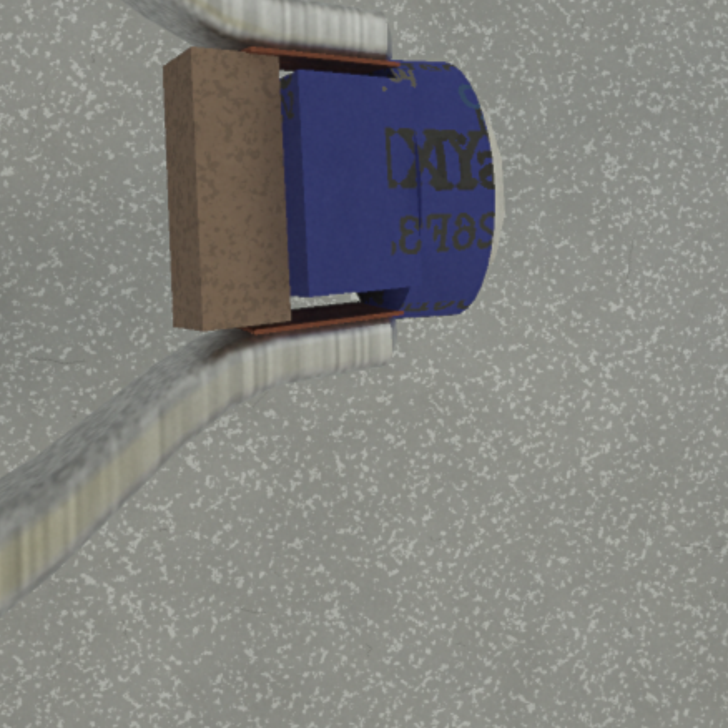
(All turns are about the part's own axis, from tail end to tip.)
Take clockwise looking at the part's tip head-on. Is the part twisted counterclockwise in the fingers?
no

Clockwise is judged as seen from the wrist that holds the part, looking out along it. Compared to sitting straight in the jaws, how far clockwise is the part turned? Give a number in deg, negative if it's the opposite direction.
-5

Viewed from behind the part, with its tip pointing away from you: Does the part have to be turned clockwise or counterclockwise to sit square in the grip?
clockwise

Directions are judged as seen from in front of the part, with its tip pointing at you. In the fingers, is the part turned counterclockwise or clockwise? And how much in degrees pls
5 degrees clockwise
